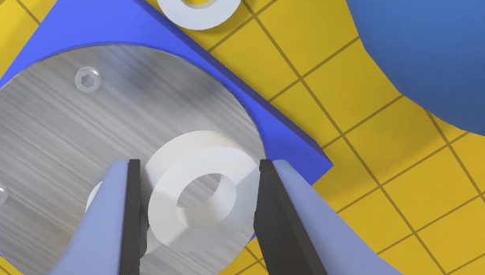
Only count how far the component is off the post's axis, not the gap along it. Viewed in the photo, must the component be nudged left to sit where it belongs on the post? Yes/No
Yes
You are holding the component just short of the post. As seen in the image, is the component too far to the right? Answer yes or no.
Yes
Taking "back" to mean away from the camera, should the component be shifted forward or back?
back
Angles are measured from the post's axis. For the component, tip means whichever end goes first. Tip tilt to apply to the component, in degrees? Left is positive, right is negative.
-18°
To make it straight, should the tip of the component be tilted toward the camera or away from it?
The tip should be tilted 2° away from the camera.
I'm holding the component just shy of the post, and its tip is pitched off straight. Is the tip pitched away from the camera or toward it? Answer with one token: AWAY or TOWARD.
TOWARD
